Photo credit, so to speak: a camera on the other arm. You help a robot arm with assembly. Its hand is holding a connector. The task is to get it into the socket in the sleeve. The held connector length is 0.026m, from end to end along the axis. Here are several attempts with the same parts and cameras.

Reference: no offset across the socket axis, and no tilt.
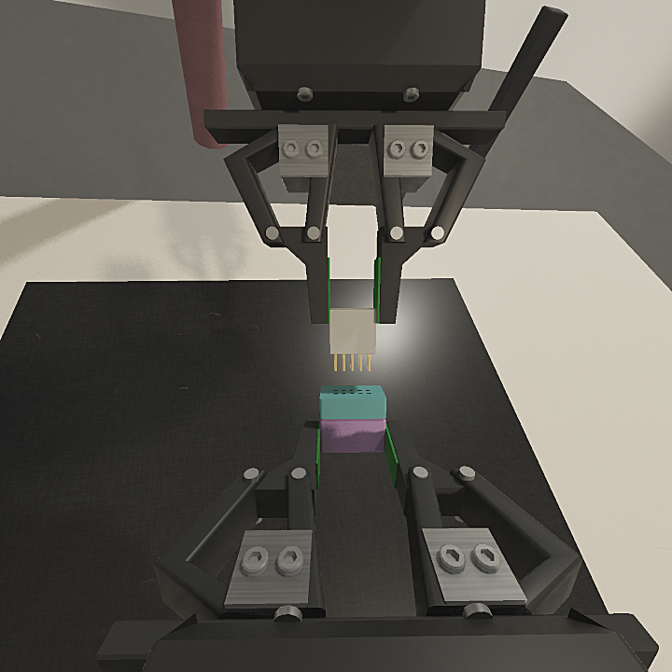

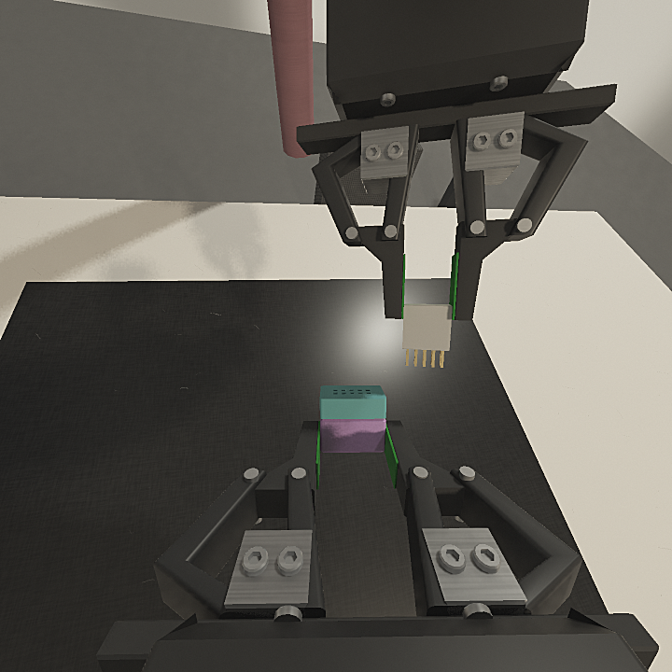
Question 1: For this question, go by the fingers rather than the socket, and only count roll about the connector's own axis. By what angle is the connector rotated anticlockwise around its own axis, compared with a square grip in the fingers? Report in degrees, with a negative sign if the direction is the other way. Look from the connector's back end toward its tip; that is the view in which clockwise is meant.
0
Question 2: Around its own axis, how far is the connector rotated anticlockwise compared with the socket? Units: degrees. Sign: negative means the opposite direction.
-14
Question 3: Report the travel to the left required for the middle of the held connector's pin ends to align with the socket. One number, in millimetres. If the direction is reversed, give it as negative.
+29.9
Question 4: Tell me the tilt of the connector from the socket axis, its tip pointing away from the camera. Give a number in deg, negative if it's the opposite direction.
+1
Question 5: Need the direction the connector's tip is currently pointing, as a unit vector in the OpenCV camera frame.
[0.00, 0.98, 0.18]

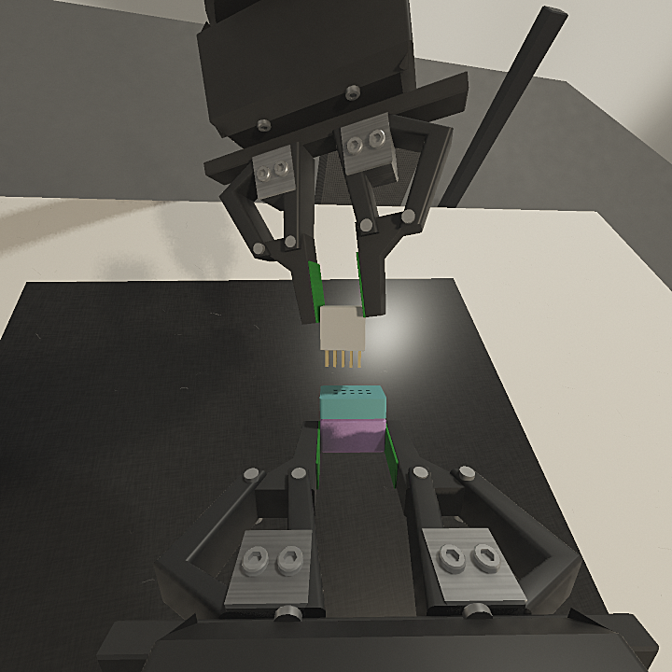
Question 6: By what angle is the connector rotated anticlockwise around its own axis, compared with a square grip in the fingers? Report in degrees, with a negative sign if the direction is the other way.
+11
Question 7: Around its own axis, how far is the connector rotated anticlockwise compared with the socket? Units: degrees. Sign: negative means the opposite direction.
-8
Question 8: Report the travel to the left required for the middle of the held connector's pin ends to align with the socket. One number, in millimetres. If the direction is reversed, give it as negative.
-3.8
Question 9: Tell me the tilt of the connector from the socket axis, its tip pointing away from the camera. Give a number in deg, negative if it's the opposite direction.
0
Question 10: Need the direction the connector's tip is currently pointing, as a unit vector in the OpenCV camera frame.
[0.00, 0.99, 0.16]

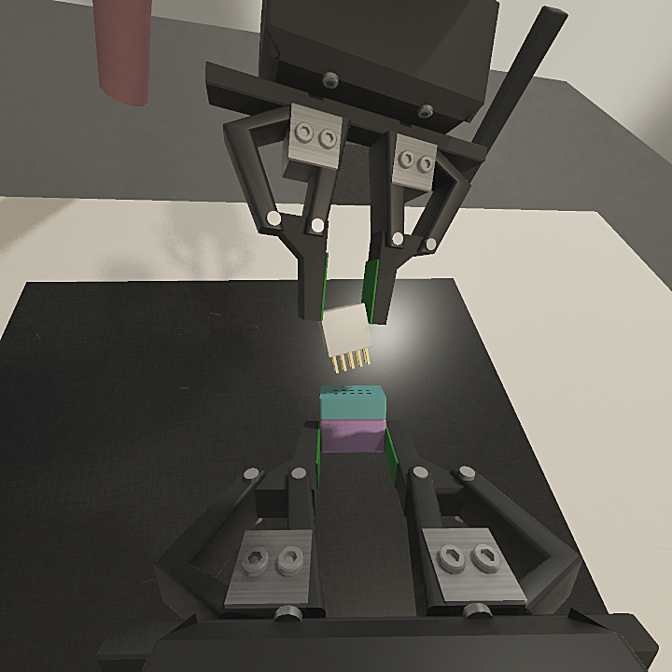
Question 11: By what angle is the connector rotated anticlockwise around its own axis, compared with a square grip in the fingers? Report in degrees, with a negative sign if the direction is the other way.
-5
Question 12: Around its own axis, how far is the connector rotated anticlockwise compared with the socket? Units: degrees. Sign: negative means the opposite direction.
+13
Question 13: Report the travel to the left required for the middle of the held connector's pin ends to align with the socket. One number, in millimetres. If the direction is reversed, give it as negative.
-0.1
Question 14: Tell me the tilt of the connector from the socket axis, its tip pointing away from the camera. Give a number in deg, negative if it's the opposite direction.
+2
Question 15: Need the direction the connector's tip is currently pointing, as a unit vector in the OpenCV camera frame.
[0.20, 0.96, 0.19]

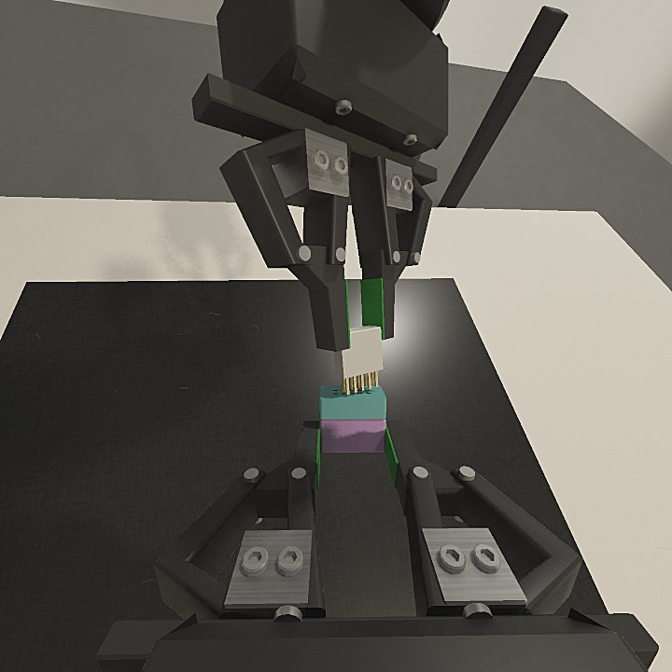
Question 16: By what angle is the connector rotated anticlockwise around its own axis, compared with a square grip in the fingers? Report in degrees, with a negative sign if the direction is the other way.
-16
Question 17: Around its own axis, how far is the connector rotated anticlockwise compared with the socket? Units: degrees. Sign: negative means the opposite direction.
+25
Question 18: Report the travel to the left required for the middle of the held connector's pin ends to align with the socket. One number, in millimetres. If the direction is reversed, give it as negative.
+3.6
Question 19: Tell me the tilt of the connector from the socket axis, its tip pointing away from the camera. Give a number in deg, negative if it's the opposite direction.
+2
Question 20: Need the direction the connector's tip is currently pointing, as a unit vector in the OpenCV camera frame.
[0.08, 0.98, 0.19]

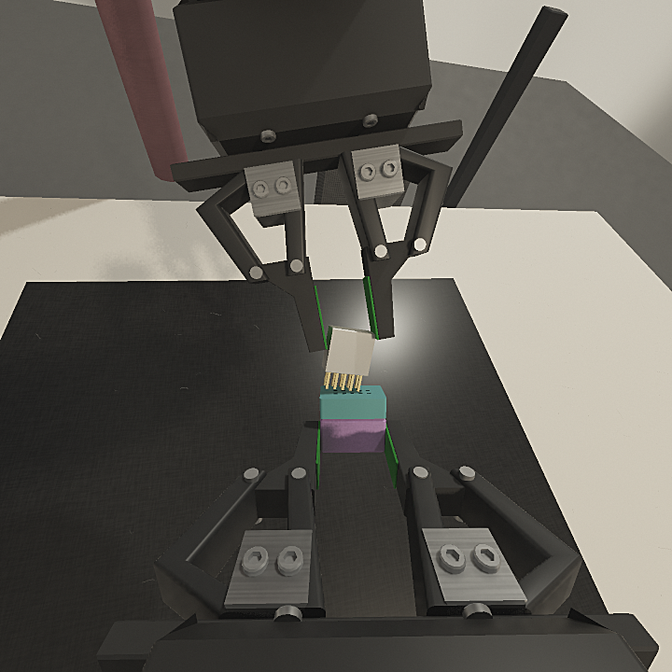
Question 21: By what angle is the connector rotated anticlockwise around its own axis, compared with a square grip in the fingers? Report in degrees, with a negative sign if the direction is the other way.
+9
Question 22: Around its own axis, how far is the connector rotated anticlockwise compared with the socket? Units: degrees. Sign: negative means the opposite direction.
+13
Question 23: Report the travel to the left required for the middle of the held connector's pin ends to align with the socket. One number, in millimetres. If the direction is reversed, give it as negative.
-4.6
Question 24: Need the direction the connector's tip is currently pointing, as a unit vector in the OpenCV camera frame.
[-0.17, 0.97, 0.17]

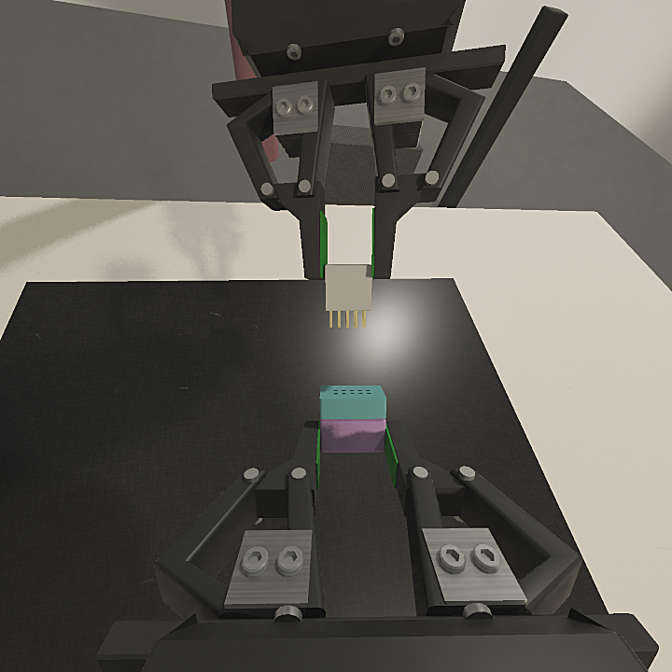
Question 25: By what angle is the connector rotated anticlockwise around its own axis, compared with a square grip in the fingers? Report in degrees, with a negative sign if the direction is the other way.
+11
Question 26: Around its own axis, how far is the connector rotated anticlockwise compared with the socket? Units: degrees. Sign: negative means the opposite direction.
+1
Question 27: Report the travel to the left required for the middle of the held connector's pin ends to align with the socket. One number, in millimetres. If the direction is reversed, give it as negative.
-2.1
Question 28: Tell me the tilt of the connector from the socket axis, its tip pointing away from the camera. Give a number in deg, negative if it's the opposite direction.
+7
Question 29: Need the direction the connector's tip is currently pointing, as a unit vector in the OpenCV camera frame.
[0.00, 0.96, 0.28]

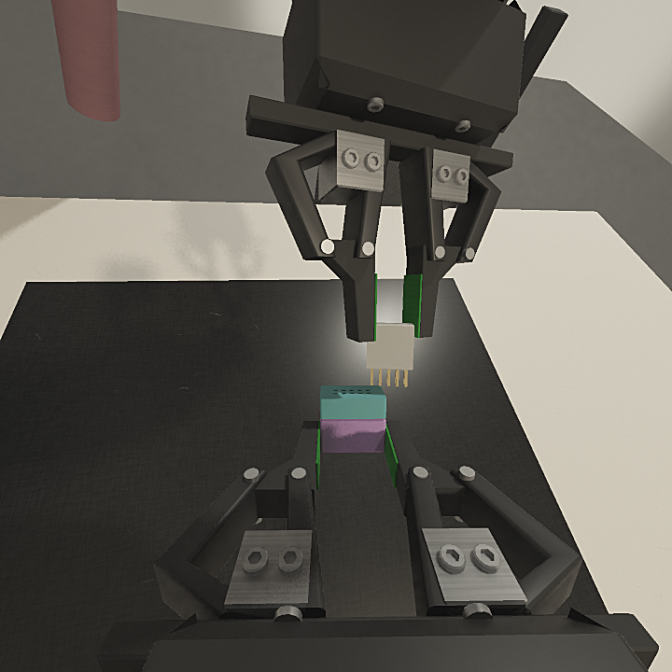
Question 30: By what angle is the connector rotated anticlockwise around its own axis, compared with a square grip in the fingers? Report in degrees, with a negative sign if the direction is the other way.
-29
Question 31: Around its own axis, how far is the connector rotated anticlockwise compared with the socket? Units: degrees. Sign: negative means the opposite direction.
-8
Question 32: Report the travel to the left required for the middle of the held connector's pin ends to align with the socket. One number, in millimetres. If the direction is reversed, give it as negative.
+15.4
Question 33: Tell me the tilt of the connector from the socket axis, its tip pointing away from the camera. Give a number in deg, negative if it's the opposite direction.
0
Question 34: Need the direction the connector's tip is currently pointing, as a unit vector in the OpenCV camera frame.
[0.00, 0.99, 0.16]
